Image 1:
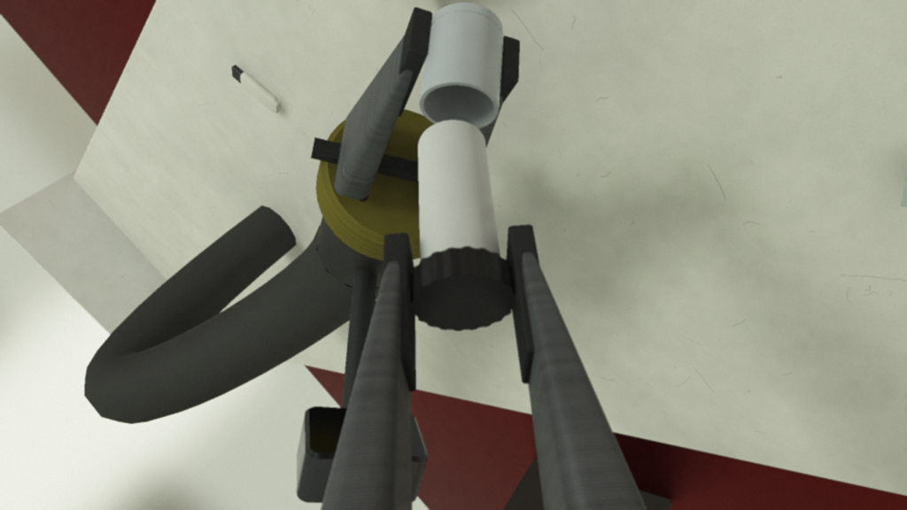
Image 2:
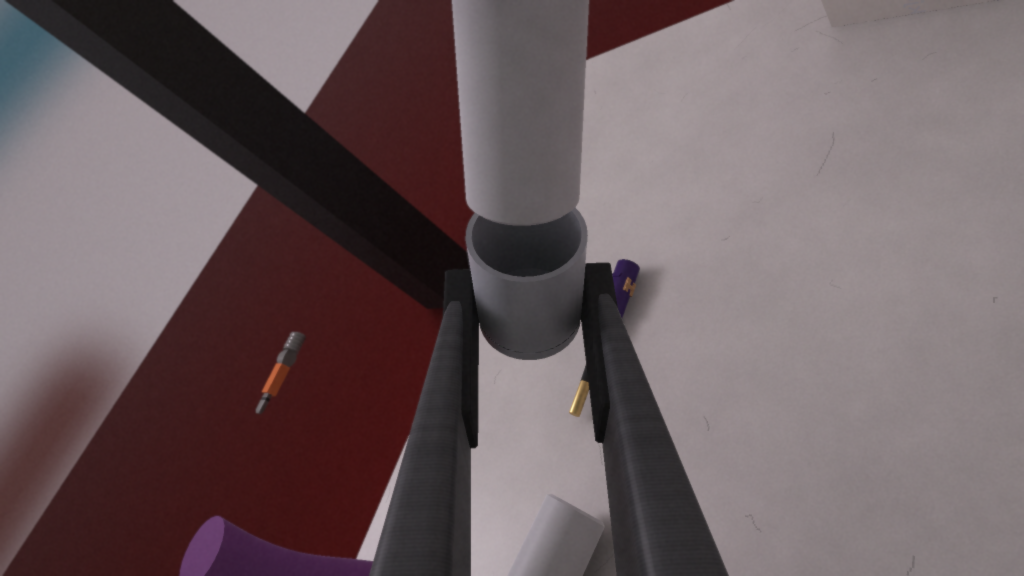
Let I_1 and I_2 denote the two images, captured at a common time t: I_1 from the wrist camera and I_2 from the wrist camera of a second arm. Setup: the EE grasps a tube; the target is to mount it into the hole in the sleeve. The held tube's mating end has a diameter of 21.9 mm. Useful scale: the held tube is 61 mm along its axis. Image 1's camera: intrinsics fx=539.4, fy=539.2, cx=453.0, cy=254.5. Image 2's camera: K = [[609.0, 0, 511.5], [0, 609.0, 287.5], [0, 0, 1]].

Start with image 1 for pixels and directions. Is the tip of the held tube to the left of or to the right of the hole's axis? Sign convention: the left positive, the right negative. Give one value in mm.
+1.2
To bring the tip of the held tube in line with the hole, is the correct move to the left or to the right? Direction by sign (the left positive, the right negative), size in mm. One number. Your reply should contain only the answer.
-1.2
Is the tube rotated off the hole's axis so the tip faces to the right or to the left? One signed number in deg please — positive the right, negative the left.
-7
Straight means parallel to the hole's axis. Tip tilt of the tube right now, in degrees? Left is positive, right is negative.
+7°
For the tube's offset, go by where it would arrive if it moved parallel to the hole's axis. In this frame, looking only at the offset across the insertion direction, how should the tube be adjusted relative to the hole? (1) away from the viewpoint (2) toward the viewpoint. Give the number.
2
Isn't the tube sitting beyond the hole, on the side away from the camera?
Yes
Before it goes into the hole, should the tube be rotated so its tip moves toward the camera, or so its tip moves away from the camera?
It should be rotated so its tip moves toward the camera.
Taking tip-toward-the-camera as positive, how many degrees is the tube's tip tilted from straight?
-17 degrees
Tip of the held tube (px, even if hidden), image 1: [451, 145]
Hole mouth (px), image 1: [458, 108]
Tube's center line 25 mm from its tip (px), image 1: [455, 201]
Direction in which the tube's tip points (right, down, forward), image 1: [-0.05, -0.80, 0.60]
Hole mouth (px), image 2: [526, 233]
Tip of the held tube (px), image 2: [522, 200]
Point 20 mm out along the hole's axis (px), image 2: [523, 162]
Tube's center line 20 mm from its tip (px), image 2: [521, 98]
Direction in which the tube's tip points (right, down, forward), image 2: [0.02, 0.82, 0.58]
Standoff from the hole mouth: 12.7 mm
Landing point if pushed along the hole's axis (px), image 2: [524, 243]
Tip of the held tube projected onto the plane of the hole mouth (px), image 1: [454, 112]
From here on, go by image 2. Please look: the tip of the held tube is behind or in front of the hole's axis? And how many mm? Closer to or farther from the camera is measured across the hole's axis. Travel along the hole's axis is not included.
2.8 mm in front
